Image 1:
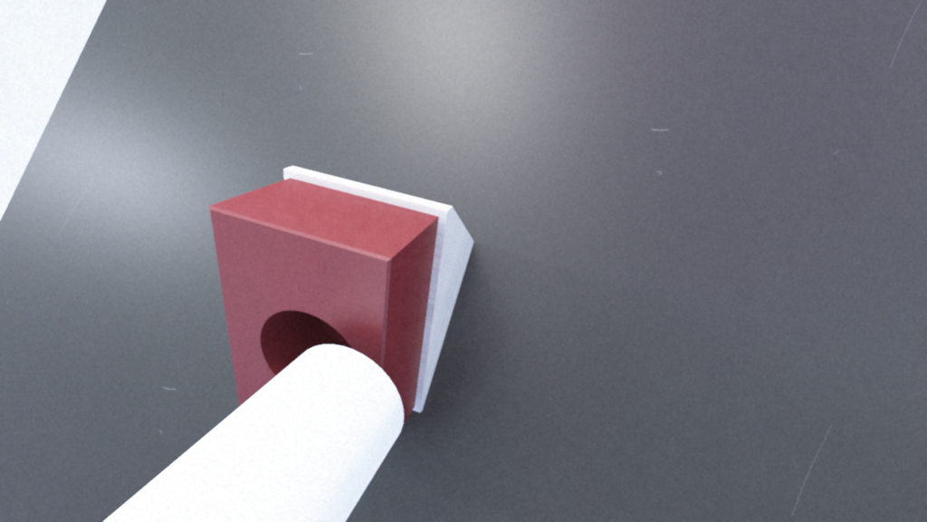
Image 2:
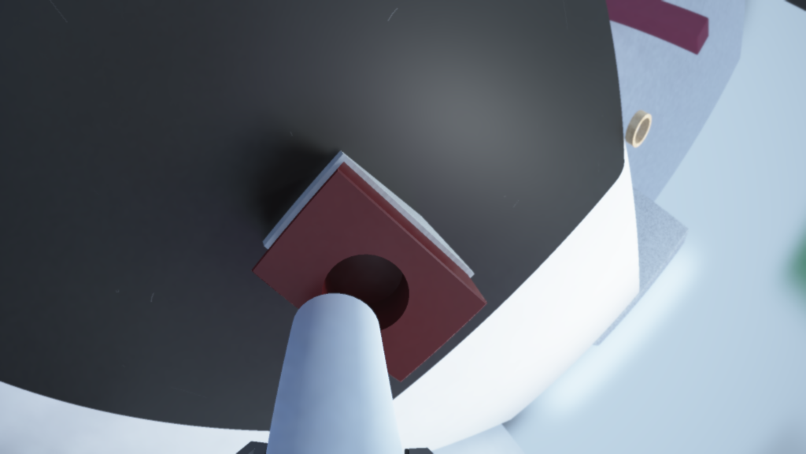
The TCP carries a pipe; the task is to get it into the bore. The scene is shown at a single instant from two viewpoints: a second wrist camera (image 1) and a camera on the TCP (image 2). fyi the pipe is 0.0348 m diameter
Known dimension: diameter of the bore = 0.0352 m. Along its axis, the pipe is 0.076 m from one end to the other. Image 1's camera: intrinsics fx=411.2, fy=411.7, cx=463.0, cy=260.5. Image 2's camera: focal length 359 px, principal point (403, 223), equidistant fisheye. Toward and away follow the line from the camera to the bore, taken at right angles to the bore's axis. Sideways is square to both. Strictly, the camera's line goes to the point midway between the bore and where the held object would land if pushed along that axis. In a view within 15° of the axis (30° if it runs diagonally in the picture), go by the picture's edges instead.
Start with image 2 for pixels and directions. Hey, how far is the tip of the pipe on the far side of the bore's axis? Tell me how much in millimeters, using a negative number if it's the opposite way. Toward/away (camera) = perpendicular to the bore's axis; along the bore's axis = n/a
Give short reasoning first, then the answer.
Image 2: tip at (335, 332), bore at (365, 295)
Image 1: tip at (346, 399), bore at (309, 360)
Let g be the gap along the axis, d the offset away from image 2's camera, and s the offset to the right in image 2
s ≈ -10.8 mm
In image 2 it looks 14.8 mm out along the axis: 0.43 g + 0.9 d + 0.08 s = 14.8
In image 1 it looks 0.7 mm out along the axis: 0.8 g - 0.56 d - 0.2 s = 0.7
Solving: g = 7.8 mm, d = 13.7 mm
So: +13.7

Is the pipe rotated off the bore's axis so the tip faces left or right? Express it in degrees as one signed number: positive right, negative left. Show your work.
Tip at (335, 332)
50 mm back along its center line: (334, 426)
If it were straight, that would be at (324, 423)
The difference has a component of 10.1 px right
At about 3.59 px/mm, that's 10.1 / 3.59 = 2.8 mm
Its tail end leans asin(2.8 / 50) = 3° that way, so its tip points left
So: -3

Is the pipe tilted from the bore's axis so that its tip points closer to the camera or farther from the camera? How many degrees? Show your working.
If it were straight, the pipe would be seen about 32° from end-on
It's seen about 33° from end-on
Its tail end leans 33 - 32 = 1° farther from the camera, so its tip points closer to the camera
So: 1 degree closer

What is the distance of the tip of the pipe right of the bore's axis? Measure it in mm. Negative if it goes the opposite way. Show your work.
Tip at (335, 332), bore at (365, 295)
Gap along the axis ≈ 7.8 mm
Pushed straight in, it lands at (337, 322)
Its miss has a component of 26.4 px left
Scale that way ≈ 2.46 px/mm
Offset = 26.4 / 2.46 = 10.7 mm
So: -10.7

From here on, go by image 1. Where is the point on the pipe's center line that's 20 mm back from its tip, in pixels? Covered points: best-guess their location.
(298, 454)

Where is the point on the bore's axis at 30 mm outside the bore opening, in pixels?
(231, 438)

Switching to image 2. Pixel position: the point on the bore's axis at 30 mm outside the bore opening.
(365, 335)

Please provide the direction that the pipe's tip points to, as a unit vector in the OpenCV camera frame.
[-0.15, -0.27, 0.95]

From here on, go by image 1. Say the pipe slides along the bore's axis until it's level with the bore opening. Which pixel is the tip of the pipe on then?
(360, 381)
